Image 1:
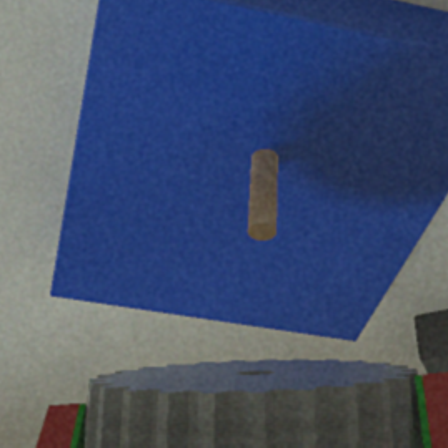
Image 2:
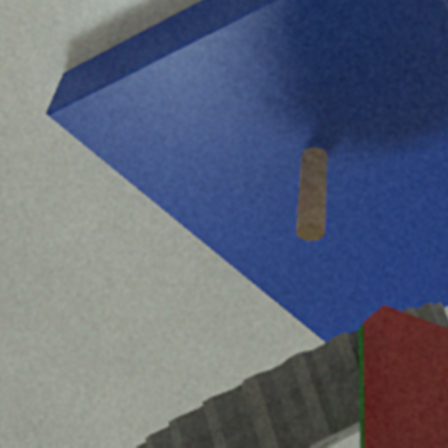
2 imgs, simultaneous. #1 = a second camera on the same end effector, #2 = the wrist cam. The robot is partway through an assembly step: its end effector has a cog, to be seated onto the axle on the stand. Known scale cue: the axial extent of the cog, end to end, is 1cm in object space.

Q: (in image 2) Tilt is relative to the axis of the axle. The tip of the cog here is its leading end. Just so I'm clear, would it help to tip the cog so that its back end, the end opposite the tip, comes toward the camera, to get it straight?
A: Yes

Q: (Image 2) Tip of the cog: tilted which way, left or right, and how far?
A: 25° to the left

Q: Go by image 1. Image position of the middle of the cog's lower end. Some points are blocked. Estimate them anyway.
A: (255, 372)

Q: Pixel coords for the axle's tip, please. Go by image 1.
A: (262, 232)

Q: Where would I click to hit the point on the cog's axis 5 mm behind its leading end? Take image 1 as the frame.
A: (255, 410)

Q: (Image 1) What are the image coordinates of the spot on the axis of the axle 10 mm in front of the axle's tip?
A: (260, 283)

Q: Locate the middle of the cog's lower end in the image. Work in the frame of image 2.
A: (296, 377)

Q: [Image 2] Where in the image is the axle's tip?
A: (310, 232)

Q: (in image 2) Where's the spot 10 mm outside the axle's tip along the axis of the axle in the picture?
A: (307, 284)

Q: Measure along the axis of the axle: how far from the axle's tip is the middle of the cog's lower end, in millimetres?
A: 25.4 mm

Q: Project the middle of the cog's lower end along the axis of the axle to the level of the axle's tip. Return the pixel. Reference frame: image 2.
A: (305, 230)

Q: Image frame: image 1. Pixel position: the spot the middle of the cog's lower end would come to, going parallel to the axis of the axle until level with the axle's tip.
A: (260, 228)
